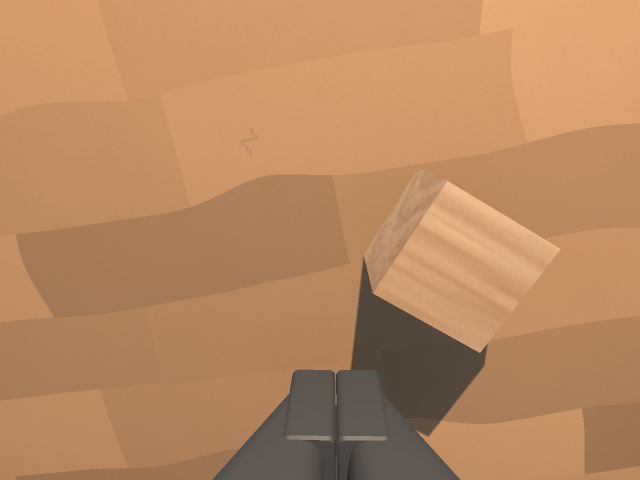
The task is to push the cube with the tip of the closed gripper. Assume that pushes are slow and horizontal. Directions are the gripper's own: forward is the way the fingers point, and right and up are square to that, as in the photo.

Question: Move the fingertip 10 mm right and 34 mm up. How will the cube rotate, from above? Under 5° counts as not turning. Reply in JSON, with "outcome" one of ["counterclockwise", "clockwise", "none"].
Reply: {"outcome": "clockwise"}
